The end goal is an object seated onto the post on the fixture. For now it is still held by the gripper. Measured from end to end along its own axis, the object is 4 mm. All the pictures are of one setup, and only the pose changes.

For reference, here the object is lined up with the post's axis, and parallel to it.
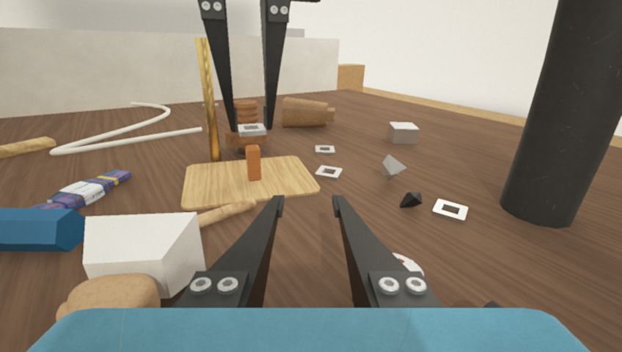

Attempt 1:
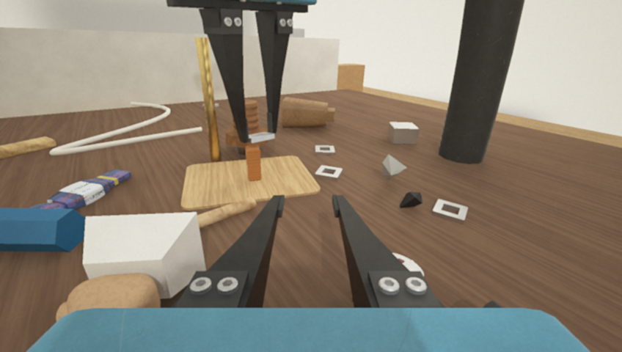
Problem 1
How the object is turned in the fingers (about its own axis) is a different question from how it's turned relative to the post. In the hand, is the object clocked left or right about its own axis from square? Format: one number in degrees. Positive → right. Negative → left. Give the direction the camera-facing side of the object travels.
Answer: -12
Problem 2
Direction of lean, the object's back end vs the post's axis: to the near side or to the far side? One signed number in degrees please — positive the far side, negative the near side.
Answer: 9
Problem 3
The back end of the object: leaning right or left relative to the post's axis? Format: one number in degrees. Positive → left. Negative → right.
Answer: 6
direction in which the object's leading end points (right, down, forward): [0.11, 0.95, 0.29]
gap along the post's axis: 0.0056 m

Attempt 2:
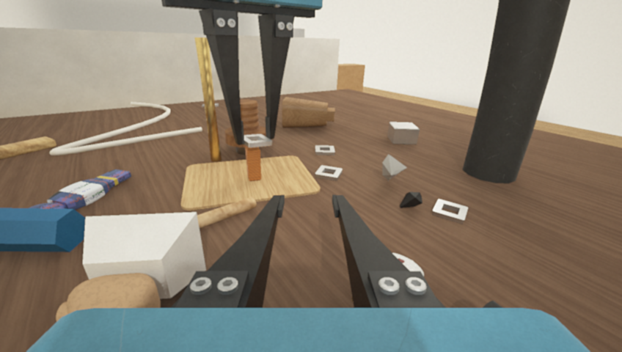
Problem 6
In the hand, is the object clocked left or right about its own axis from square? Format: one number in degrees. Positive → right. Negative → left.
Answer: 0
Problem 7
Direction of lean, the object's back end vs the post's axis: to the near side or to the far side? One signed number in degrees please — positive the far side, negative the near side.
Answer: 1
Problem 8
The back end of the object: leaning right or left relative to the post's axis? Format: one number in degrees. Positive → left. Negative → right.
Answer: -5
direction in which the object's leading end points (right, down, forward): [-0.11, 0.91, 0.39]
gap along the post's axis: 0.0037 m

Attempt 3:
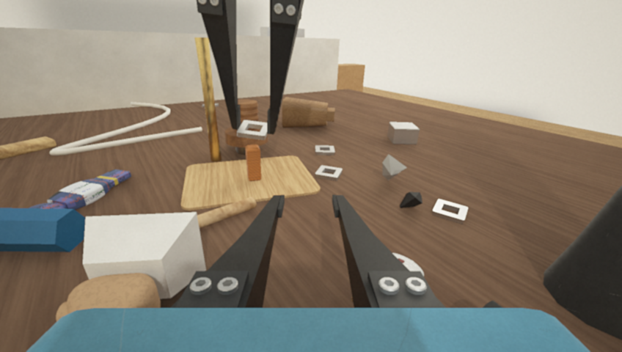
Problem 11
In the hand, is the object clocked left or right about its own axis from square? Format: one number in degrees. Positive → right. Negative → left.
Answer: 0
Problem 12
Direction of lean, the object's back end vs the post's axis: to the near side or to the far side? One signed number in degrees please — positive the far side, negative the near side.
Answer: -12
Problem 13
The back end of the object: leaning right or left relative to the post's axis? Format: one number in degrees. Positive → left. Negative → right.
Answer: -2
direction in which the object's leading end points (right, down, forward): [-0.10, 0.80, 0.59]
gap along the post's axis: 0.0187 m

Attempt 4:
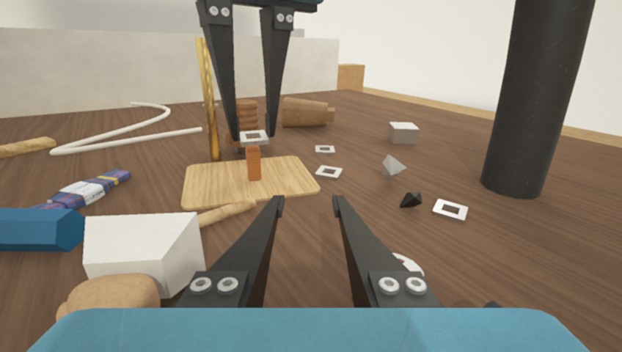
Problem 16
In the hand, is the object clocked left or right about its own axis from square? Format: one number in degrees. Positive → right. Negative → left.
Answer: -13
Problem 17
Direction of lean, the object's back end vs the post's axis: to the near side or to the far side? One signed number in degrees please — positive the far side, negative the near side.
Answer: -5
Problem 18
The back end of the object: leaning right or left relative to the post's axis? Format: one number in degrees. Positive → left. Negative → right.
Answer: 0
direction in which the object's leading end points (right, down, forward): [-0.03, 0.87, 0.50]
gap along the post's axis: 0.0093 m

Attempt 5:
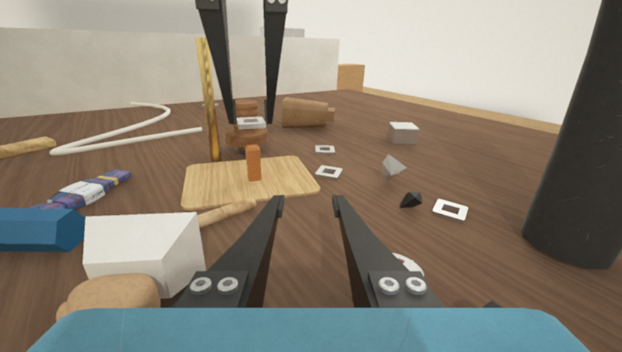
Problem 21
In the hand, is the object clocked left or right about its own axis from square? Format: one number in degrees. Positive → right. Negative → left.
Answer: 11
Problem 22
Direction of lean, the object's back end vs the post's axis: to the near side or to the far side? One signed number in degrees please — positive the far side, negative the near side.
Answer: 0
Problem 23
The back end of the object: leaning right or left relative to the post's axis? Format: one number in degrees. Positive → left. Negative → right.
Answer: 0
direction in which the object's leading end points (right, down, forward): [-0.03, 0.91, 0.42]
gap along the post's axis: 0.0210 m

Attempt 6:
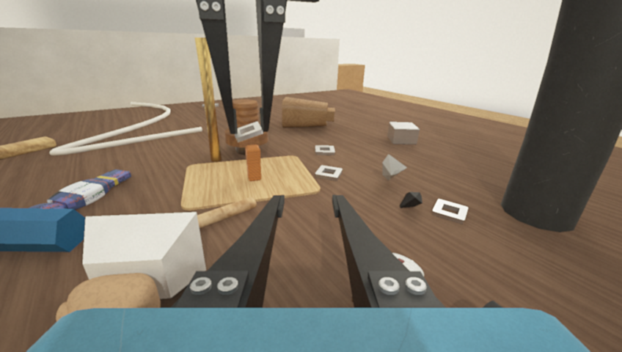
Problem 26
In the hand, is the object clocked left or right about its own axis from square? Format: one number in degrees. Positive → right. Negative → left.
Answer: 0
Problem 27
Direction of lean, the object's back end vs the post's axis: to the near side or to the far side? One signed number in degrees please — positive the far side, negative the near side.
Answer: -4
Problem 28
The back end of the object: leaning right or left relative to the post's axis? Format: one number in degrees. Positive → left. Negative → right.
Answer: 16
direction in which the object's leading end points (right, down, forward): [0.24, 0.82, 0.52]
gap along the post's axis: 0.0141 m

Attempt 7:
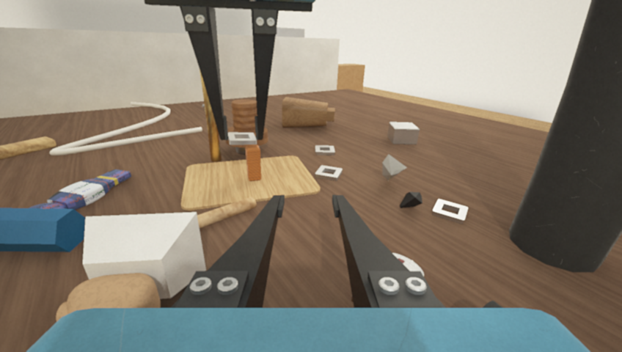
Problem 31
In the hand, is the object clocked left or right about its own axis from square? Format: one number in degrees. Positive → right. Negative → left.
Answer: 11
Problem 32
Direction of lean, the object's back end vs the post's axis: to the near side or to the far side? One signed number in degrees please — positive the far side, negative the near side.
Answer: 0
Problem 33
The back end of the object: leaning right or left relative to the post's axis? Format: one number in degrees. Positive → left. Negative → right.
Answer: -4
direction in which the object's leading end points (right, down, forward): [-0.10, 0.91, 0.40]
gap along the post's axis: 0.0062 m
